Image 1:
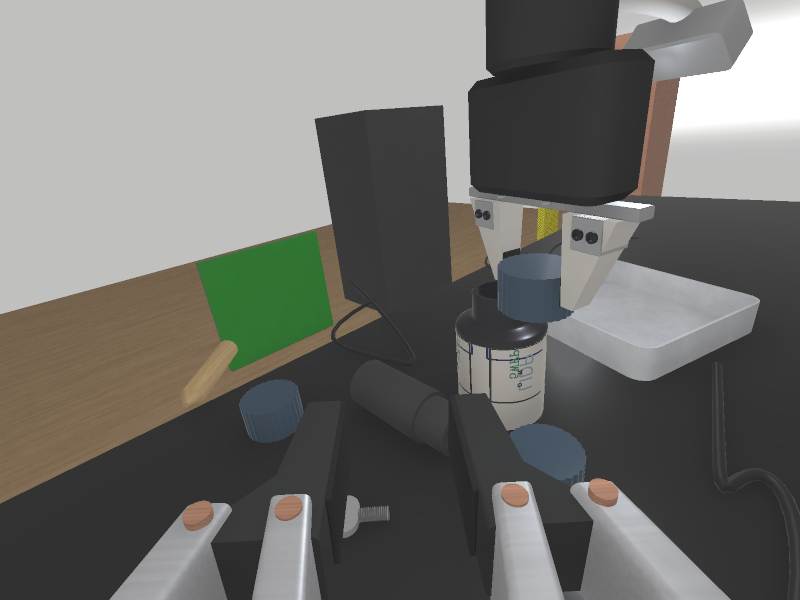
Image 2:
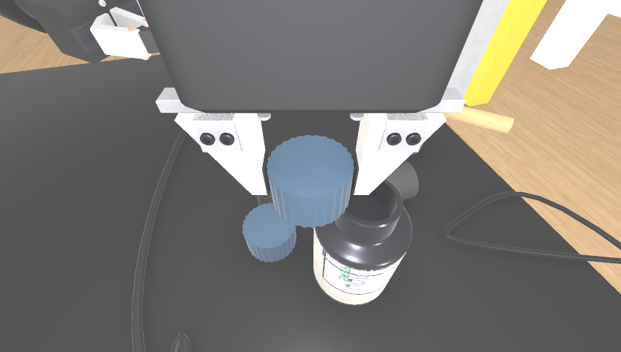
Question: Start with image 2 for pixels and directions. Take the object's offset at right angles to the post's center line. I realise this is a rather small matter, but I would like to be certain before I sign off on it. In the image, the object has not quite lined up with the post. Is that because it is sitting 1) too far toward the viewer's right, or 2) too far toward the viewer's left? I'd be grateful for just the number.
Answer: 2
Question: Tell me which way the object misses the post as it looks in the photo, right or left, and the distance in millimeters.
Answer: Left, 34.0 millimeters
